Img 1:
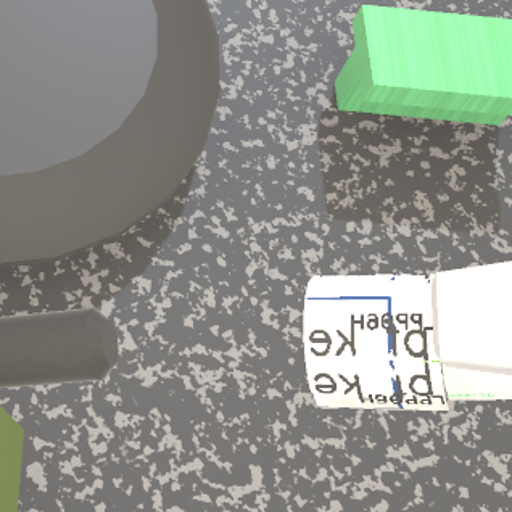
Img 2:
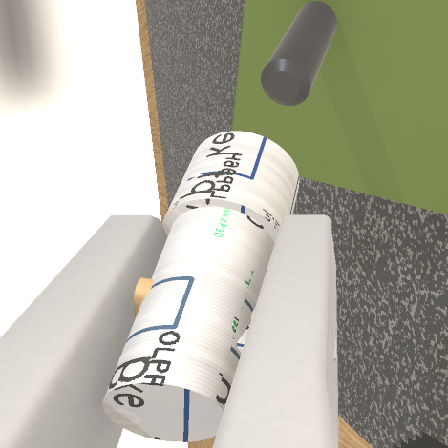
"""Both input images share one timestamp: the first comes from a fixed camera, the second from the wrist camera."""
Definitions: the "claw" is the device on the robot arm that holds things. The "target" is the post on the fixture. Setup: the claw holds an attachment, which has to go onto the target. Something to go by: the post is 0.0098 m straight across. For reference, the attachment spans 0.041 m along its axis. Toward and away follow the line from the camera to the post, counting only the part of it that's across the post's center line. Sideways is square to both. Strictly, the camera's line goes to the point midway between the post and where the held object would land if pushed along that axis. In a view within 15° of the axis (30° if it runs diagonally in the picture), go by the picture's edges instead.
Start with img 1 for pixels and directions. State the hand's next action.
Tilt the attachment's tail end 5 degrees up in the image, pivoting on its leading end. Move the attachment 2.1 mm up in the image. Then guide it straight on.
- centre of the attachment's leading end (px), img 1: (316, 341)
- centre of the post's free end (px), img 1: (110, 342)
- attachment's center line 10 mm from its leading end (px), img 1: (398, 341)
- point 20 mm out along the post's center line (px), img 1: (256, 329)
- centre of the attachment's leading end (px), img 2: (247, 174)
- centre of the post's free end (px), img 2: (283, 86)
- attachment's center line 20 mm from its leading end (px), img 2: (215, 267)
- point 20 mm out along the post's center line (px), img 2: (257, 138)
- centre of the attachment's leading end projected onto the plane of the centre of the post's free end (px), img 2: (285, 97)
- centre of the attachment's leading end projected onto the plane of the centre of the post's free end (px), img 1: (110, 358)
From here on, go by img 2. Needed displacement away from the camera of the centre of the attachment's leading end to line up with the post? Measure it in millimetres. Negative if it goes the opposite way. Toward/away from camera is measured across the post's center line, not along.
-1.9
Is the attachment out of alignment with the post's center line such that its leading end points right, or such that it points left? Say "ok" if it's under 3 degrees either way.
left
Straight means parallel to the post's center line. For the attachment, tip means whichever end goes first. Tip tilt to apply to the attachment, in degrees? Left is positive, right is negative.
-5°
